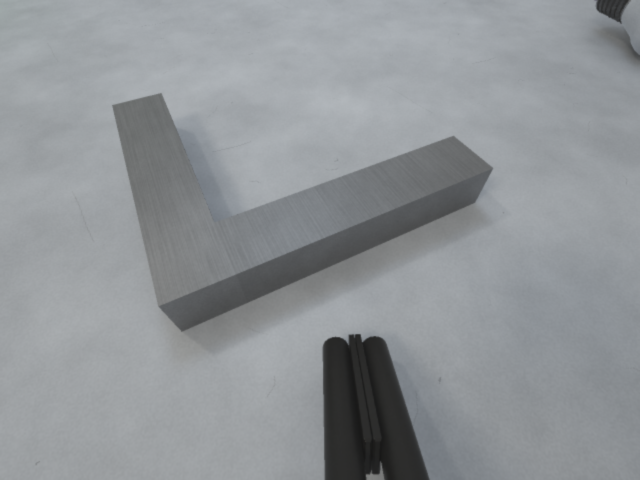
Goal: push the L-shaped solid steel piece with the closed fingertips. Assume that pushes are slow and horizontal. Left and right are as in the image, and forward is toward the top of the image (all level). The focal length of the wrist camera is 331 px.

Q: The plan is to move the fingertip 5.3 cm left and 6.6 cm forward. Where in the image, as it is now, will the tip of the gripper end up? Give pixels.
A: (223, 197)

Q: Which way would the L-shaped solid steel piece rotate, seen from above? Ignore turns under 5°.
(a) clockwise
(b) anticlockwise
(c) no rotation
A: a
